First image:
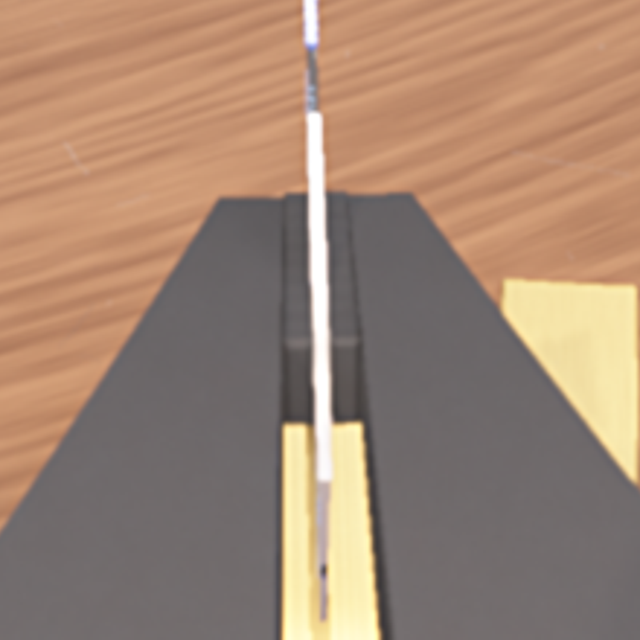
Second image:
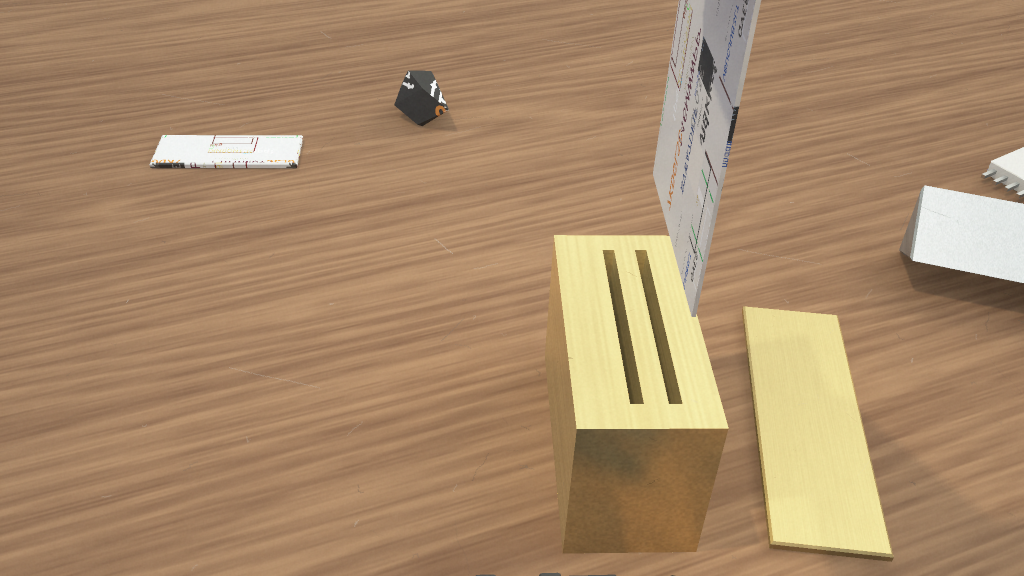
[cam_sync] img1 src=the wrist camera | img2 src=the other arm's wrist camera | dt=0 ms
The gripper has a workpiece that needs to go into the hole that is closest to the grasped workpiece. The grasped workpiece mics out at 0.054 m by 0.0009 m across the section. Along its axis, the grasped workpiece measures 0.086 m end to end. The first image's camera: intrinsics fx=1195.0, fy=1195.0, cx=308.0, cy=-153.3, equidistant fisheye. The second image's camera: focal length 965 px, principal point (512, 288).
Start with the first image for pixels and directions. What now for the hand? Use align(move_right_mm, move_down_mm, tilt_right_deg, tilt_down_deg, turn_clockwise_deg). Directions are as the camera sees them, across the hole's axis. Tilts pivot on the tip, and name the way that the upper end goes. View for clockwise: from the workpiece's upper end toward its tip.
align(-0.4, 0.2, 0, 0, 0)

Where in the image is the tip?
(318, 443)

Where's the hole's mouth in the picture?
(316, 483)

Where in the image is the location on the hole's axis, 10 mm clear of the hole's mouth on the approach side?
(316, 468)

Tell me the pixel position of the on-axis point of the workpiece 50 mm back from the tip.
(317, 321)

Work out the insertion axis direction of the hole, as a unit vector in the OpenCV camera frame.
[0.01, 0.70, 0.72]

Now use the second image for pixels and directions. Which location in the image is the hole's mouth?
(656, 319)

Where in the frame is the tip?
(672, 239)

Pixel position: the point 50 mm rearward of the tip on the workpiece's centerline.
(707, 35)

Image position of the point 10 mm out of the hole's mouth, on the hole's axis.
(662, 288)

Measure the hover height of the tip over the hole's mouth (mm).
24.5 mm

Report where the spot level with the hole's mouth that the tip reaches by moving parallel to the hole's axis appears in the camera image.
(658, 319)

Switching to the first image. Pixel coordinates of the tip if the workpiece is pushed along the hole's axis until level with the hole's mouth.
(319, 482)
